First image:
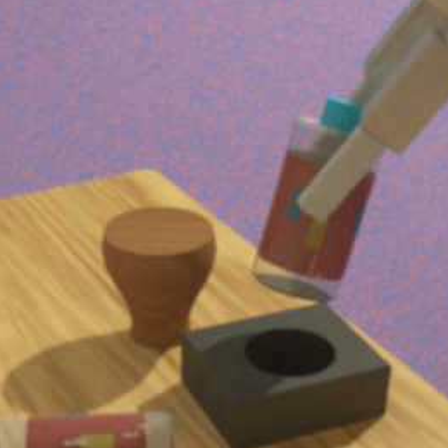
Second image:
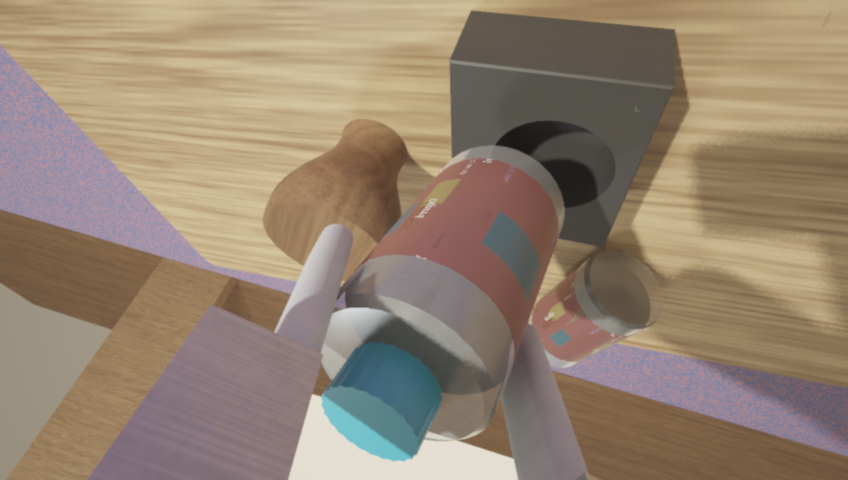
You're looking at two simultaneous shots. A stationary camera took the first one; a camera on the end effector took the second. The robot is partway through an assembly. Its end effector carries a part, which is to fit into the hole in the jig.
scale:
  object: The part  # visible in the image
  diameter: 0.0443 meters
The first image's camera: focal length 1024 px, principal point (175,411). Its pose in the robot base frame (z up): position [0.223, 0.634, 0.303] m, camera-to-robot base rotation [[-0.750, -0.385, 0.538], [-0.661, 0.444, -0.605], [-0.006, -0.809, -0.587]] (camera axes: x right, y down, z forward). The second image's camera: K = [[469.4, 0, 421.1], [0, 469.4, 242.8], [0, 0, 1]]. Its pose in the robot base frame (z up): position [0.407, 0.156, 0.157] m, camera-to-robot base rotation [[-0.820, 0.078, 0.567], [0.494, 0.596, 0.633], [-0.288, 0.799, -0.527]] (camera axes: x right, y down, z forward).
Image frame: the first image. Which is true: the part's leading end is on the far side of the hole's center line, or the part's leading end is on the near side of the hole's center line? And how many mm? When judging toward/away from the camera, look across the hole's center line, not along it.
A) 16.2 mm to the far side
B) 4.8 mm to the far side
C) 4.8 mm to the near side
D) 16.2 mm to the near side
A

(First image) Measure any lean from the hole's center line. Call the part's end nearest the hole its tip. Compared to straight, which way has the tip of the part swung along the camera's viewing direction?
Toward the camera

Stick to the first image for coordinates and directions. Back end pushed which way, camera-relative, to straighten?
Toward the camera.
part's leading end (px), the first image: (293,287)
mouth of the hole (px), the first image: (290,351)
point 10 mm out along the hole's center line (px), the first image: (291,334)
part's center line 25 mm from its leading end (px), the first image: (307,238)
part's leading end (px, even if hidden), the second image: (498,204)
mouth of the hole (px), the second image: (550,168)
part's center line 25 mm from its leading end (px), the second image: (474,244)
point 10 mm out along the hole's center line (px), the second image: (546,188)
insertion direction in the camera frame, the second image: [0.29, -0.80, 0.53]
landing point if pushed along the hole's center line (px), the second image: (513,148)
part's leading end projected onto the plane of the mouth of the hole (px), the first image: (289,334)
